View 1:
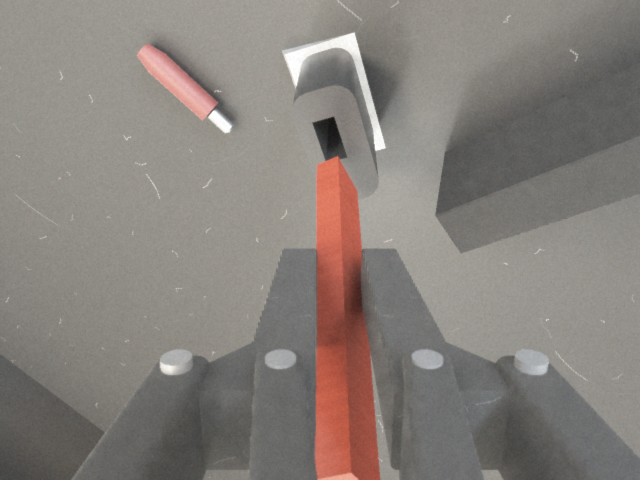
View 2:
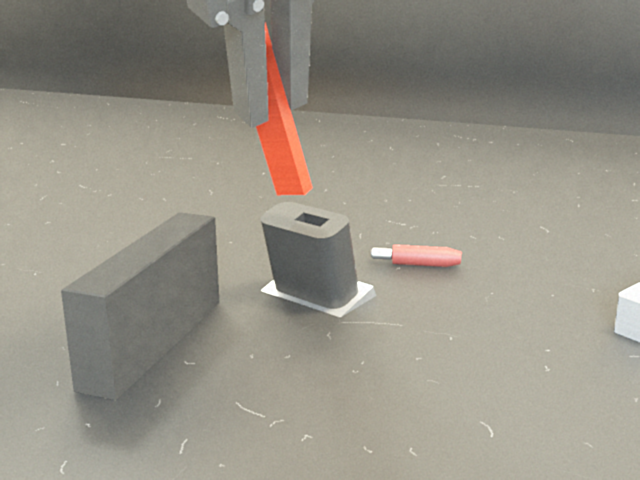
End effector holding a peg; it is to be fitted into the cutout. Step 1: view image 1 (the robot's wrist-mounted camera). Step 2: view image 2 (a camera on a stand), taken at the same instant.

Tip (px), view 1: (337, 178)
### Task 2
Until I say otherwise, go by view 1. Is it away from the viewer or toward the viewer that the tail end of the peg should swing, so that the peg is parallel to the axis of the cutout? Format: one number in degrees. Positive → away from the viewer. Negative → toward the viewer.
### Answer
-8
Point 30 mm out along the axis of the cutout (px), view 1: (327, 188)
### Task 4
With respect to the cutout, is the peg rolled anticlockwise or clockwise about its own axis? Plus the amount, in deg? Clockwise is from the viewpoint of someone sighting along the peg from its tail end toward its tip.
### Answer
8 degrees anticlockwise
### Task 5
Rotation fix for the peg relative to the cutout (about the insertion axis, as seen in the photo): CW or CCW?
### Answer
CW
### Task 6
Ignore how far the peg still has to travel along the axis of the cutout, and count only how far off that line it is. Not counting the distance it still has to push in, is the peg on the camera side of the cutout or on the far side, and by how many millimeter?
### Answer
On the far side, 6.3 mm.
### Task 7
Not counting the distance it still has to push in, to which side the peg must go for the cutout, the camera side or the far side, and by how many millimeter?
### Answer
To the camera side, 6.3 mm.
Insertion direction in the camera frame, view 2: [0.14, 0.84, 0.52]
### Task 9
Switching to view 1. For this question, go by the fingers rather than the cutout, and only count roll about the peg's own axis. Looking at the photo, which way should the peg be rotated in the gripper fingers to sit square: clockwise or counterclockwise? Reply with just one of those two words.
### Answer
clockwise
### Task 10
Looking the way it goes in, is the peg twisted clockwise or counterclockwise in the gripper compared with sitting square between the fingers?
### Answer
It's twisted counterclockwise in the gripper.
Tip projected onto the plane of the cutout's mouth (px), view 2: (299, 216)
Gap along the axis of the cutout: 13.1 mm
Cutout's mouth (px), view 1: (330, 140)
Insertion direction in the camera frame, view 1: [0.04, -0.59, 0.80]
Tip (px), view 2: (294, 191)
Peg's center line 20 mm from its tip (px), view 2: (282, 150)
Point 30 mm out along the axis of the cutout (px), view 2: (301, 159)
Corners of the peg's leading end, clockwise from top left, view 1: (316, 164), (337, 156), (357, 191), (337, 198)
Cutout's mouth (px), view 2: (311, 219)
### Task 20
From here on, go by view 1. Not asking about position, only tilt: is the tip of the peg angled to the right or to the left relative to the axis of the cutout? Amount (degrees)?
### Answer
2 degrees left
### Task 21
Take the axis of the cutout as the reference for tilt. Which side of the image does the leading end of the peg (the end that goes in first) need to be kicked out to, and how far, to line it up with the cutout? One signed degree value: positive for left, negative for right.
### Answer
-2°
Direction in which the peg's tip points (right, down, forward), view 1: [0.00, -0.70, 0.71]
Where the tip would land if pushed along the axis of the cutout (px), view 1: (337, 158)
